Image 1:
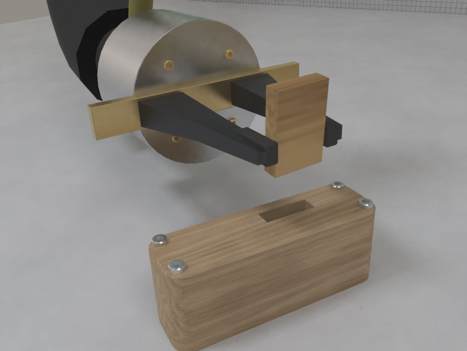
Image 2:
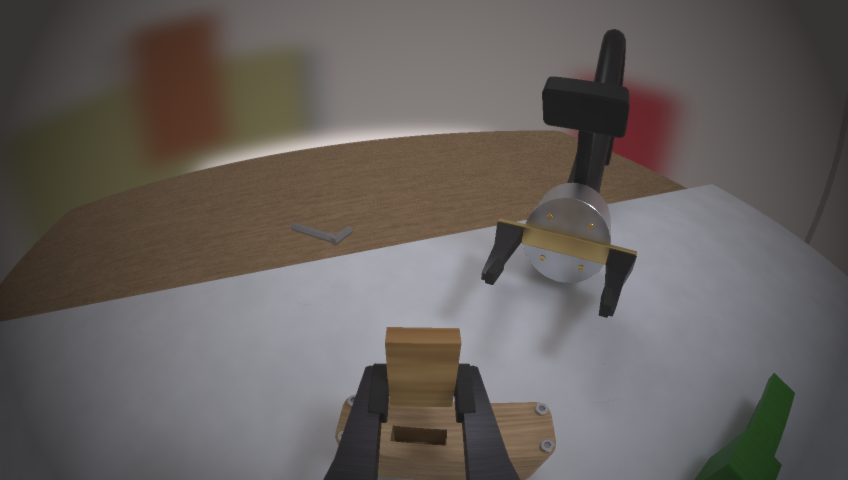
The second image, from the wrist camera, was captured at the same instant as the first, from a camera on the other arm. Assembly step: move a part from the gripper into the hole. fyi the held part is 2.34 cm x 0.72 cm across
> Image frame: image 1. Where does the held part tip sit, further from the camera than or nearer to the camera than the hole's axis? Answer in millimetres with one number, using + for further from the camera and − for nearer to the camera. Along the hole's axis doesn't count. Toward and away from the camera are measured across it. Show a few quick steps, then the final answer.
Image 1: lower end at (293, 165), hole at (286, 210)
Image 2: lower end at (421, 399), hole at (418, 435)
Let g be the gap along the axis, d the offset away from image 1's camera, and s the offset to the right in image 1
s ≈ 2.7 mm
In image 1 it looks 17.9 mm out along the axis: 0.86 g + 0.51 d = 17.9
In image 2 it looks 14.6 mm out along the axis: 0.39 g - 0.71 d + 0.58 s = 14.6
Solving: g = 23.9 mm, d = -5.2 mm
Answer: -5.2
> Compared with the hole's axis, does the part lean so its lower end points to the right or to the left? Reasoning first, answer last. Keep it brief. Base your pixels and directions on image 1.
Lower end at (293, 165)
30 mm back along its center line: (297, 95)
If it were straight, that would be at (294, 93)
The difference has a component of 3.1 px to the right
At about 2.71 px/mm, that's 3.1 / 2.71 = 1.1 mm
Its tail end leans asin(1.1 / 30) = 2° that way, so its lower end points to the left
Answer: left
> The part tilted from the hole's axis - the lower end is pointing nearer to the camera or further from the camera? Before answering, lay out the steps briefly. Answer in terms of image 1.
If it were straight, the part would be seen about 64° from end-on
It's seen about 60° from end-on
Its tail end leans 64 - 60 = 4° nearer to the camera, so its lower end points further from the camera
Answer: further
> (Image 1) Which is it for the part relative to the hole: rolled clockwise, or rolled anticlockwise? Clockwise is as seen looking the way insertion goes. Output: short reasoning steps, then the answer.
Across its lower end, its midline runs from (269, 174) to (315, 157)
Matched to the hole, that would run from (268, 173) to (317, 158)
So it's rolled about 5° anticlockwise
Answer: anticlockwise
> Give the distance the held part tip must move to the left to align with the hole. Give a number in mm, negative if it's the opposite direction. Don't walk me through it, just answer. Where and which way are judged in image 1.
2.7
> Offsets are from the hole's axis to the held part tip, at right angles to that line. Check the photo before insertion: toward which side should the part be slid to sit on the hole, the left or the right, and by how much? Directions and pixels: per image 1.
The left, 2.7 mm
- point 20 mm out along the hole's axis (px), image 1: (286, 169)
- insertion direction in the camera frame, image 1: [0.05, 0.89, 0.45]
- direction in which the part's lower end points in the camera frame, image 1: [0.02, 0.85, 0.52]
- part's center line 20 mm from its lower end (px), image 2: (422, 367)
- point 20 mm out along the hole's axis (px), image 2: (418, 416)
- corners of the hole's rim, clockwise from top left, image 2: (392, 425), (447, 429), (446, 445), (390, 441)
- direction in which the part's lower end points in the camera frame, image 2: [-0.02, 0.89, 0.45]
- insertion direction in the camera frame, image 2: [-0.01, 0.85, 0.53]
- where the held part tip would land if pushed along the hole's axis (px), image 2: (421, 424)
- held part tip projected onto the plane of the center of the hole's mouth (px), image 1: (292, 216)
